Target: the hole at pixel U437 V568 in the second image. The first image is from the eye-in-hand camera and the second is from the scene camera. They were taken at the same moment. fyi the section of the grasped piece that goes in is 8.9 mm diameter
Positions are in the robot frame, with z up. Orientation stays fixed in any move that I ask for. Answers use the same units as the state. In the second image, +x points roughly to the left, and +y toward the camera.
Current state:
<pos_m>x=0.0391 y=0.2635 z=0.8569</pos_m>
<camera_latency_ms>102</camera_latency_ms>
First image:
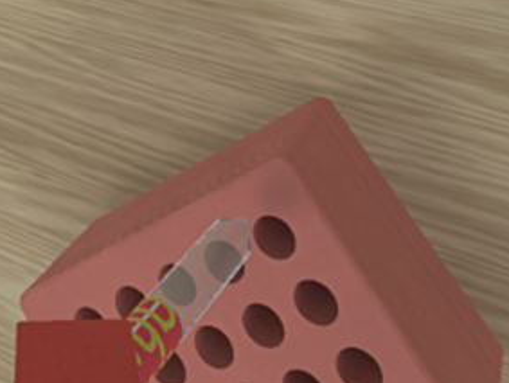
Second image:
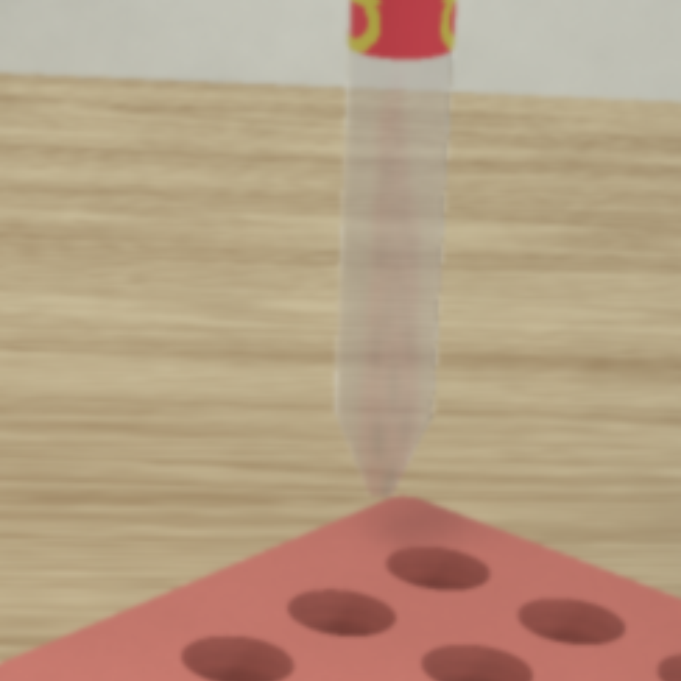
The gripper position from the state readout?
x=0.0391 y=0.2635 z=0.8569

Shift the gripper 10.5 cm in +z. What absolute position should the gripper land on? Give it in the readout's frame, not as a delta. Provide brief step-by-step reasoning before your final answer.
Now at x=0.0391 y=0.2635 z=0.8569
Move by x=0.0000 y=0.0000 z=0.1050
x: 0.0391 + 0.0000 = 0.0391
y: 0.2635 + 0.0000 = 0.2635
z: 0.8569 + 0.1050 = 0.9619
So: x=0.0391 y=0.2635 z=0.9619

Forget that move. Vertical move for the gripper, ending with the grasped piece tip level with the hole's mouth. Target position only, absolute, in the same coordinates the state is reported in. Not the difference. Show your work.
Now at x=0.0391 y=0.2635 z=0.8569
Move by x=0.0000 y=0.0000 z=-0.0056
x: 0.0391 + 0.0000 = 0.0391
y: 0.2635 + 0.0000 = 0.2635
z: 0.8569 - 0.0056 = 0.8513
So: x=0.0391 y=0.2635 z=0.8513
